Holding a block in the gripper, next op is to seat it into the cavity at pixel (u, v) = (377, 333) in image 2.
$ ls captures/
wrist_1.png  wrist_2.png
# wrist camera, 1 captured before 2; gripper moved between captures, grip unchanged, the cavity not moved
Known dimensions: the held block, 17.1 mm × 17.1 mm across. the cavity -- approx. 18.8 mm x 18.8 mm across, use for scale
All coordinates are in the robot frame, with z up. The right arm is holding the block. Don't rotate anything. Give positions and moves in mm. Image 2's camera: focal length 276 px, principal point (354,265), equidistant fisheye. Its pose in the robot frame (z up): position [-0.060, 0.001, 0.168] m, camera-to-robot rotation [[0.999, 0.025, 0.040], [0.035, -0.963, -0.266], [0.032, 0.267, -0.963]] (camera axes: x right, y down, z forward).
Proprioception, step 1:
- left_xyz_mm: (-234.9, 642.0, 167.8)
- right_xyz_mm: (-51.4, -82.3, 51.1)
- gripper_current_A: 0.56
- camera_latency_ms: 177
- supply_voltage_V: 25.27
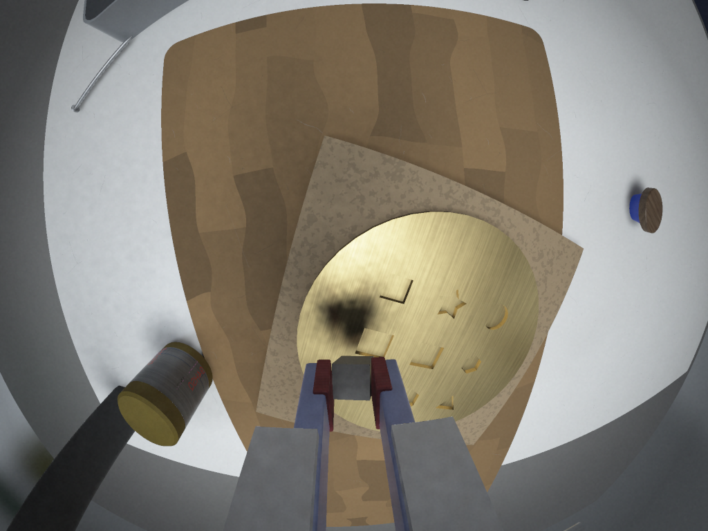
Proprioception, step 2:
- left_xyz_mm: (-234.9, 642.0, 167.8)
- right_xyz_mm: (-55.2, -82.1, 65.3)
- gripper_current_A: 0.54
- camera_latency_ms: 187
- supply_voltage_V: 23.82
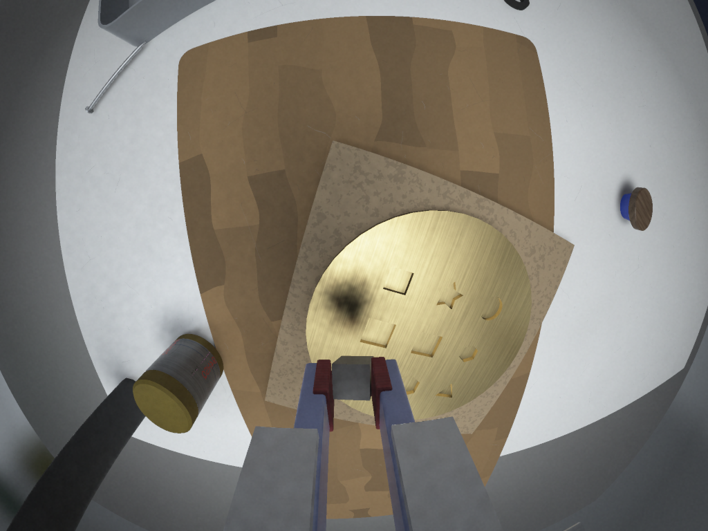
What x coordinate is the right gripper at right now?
-55.2
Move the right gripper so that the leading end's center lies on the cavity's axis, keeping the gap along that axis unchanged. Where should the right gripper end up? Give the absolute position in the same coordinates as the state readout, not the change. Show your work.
Now at (-55.2, -82.1, 65.3)
Move by (14.8, 2.5, 0.0)
x: -55.2 + 14.8 = -40.4
y: -82.1 + 2.5 = -79.6
z: 65.3 + 0.0 = 65.3
Answer: (-40.4, -79.6, 65.3)
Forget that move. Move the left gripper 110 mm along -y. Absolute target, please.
(-234.9, 532.0, 167.8)
